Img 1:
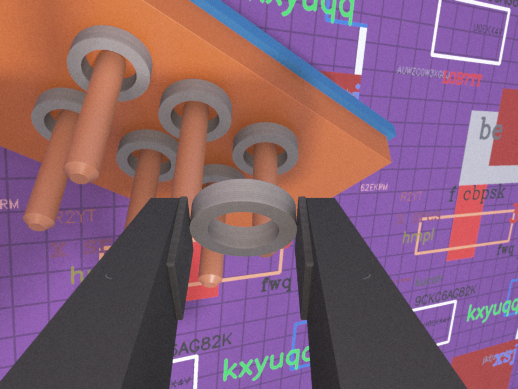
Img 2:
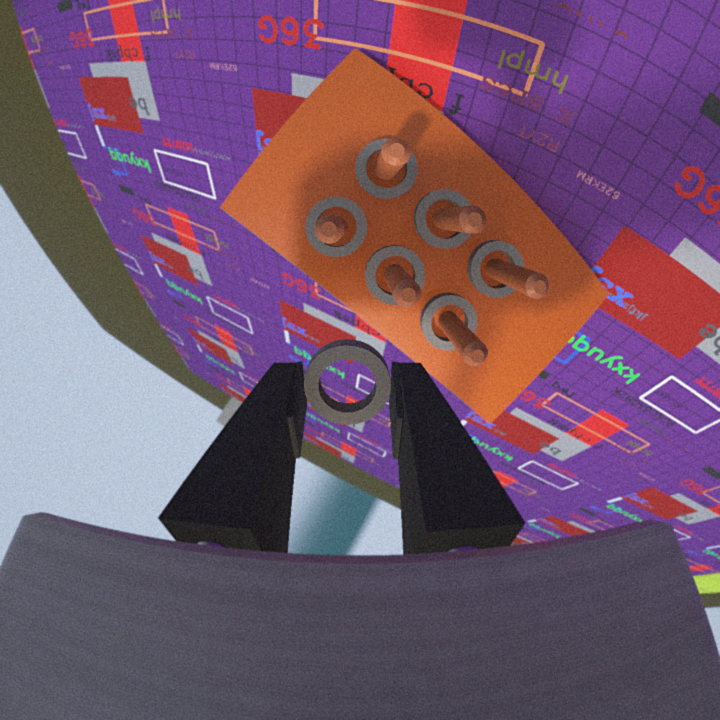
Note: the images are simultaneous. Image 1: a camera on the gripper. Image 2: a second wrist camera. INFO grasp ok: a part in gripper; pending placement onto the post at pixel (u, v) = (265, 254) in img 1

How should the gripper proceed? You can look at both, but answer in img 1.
Shift the part 5.5 mm right and 39.5 mm away from the camera. Then guide it straight on.
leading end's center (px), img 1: [243, 208]
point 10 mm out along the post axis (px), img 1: [265, 285]
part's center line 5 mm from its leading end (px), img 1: [243, 228]
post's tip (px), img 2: [328, 229]
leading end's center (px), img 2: [347, 378]
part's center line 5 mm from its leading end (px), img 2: [347, 385]
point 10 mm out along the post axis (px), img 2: [325, 230]
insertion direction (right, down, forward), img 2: [-0.01, -0.35, 0.94]
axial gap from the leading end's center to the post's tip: 10.0 mm
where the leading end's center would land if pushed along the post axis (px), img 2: [348, 365]
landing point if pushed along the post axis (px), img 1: [245, 172]
